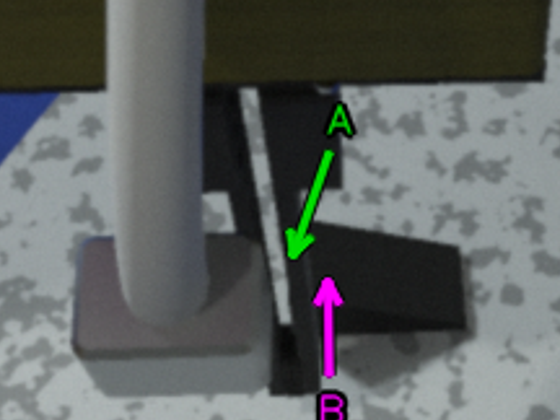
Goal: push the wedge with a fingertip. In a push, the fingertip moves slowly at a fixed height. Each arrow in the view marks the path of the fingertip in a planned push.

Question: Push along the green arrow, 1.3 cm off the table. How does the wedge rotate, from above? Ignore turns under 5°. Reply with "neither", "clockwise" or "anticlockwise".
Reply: anticlockwise

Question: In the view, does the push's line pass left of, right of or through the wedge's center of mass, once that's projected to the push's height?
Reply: Left of it

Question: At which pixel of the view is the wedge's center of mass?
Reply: (356, 280)

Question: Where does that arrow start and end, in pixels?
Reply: From (328, 153) to (293, 254)
